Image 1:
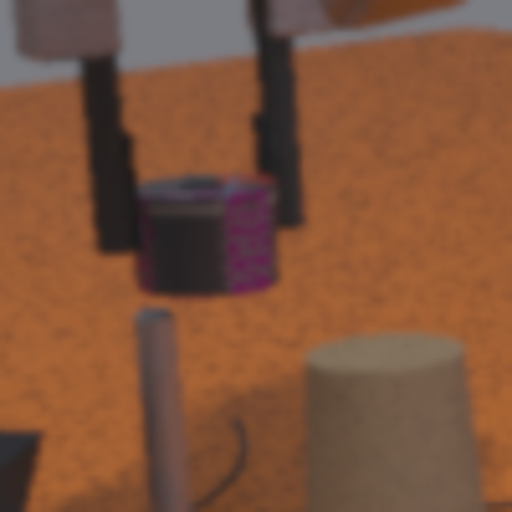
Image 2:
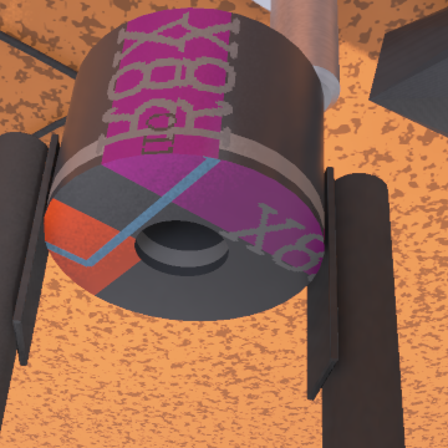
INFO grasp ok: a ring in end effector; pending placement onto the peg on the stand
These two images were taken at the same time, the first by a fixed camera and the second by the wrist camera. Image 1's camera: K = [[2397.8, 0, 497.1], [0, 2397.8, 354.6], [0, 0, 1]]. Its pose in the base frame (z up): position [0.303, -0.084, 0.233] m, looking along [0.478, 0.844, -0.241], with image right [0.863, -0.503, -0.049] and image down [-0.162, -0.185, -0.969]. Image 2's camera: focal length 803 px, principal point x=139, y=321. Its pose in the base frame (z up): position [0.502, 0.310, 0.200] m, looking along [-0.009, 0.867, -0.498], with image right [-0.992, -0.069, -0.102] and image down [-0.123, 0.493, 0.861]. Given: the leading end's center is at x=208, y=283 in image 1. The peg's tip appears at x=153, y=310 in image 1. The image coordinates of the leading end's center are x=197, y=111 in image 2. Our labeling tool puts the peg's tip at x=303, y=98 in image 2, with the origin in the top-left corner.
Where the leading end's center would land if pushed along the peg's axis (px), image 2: x=198, y=90
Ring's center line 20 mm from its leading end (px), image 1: x=202, y=191
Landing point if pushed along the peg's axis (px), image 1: x=209, y=300
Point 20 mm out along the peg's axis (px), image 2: x=303, y=225
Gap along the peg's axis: 3.6 mm

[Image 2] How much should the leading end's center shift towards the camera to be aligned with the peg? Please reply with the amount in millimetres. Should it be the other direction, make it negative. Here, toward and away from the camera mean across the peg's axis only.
-1.2

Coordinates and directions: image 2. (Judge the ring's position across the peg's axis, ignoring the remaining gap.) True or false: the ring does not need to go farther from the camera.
False

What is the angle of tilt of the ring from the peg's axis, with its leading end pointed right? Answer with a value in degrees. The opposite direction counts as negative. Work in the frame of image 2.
1
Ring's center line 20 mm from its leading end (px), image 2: x=182, y=240
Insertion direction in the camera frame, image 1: [0.05, 0.97, 0.24]
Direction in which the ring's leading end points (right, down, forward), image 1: [0.03, 0.97, 0.24]
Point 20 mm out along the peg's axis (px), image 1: x=145, y=217

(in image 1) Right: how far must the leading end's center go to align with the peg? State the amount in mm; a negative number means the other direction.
-12.0
